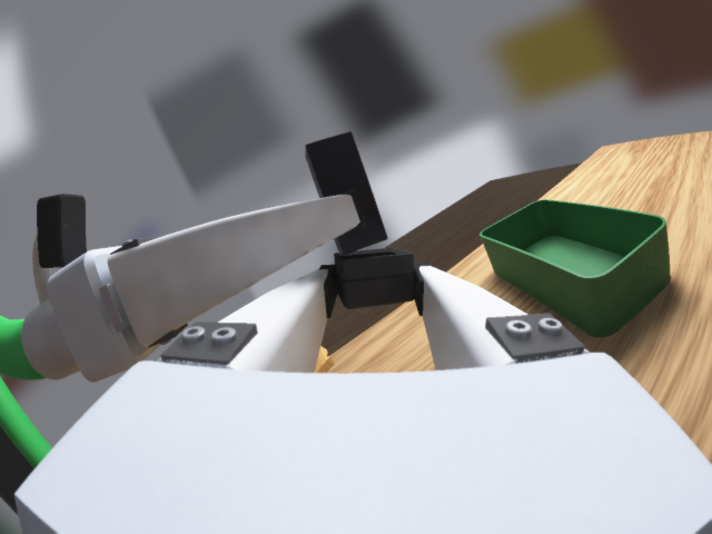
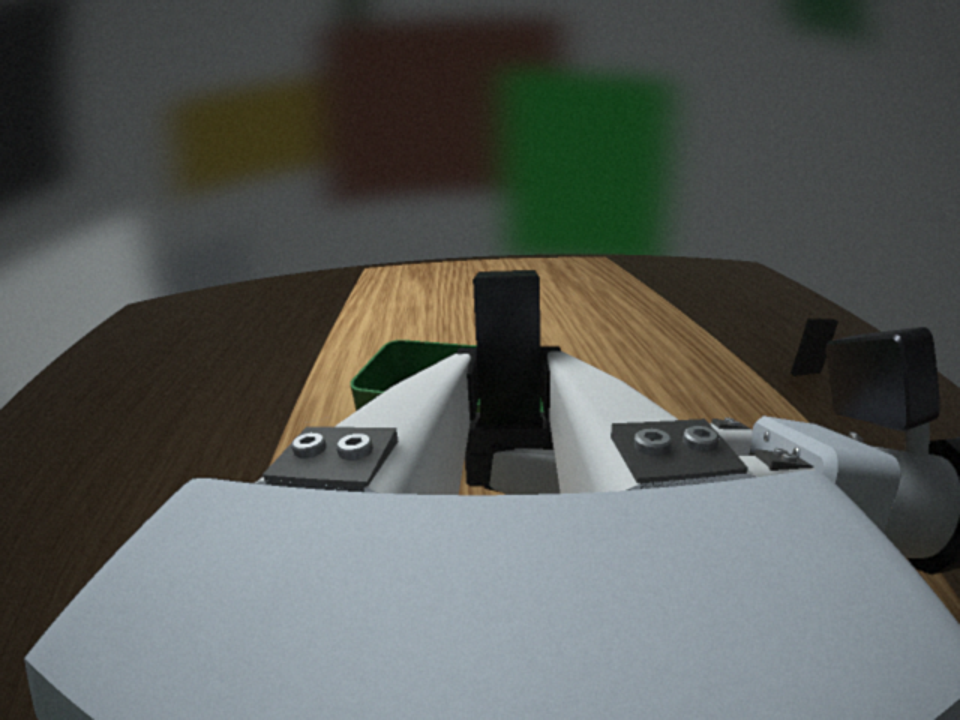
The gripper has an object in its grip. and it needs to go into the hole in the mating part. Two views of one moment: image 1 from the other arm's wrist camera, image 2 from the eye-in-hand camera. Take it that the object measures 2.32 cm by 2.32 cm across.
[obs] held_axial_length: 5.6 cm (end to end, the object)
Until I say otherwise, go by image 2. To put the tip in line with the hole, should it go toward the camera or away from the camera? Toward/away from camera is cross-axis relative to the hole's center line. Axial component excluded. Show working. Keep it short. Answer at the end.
Image 2: tip at (510,412), hole at (510,419)
Image 1: tip at (361,245), hole at (370,252)
Let g be the gap along the axis, d the offset away from image 2's camera, and s the offset to the right in image 2
s ≈ 0.1 mm
In image 2 it looks 3.1 mm out along the axis: 0.98 g + 0.2 d = 3.1
In image 1 it looks -4.3 mm across the axis (right is positive): 0.98 d + 0.21 s = -4.3
Solving: g = 4.1 mm, d = -4.4 mm
Final answer: Away

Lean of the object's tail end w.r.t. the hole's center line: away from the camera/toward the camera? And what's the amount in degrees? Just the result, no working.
15° toward

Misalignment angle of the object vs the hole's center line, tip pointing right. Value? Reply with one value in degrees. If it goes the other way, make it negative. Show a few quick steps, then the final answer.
Tip at (510,412)
50 mm back along its center line: (507,290)
If it were straight, that would be at (509,289)
The difference has a component of 1.9 px left
At about 2.57 px/mm, that's 1.9 / 2.57 = 0.7 mm
Its tail end leans asin(0.7 / 50) = 1° that way, so its tip points right
Final answer: 1

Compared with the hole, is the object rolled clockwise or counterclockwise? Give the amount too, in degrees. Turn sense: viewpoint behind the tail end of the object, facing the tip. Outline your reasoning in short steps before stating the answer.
Across its tip, its midline runs from (483,412) to (537,411)
Matched to the hole, that would run from (483,412) to (537,411)
So it's rolled about 0°
Final answer: 0°
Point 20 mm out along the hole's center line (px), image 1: (368,214)
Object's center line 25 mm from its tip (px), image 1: (346,200)
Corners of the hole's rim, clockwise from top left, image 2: (478,413), (542,413), (548,426), (472,427)
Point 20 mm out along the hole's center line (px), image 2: (510,372)
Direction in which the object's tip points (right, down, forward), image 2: [0.04, 0.94, 0.34]
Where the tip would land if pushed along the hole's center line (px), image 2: (510,421)
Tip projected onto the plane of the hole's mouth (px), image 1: (362,253)
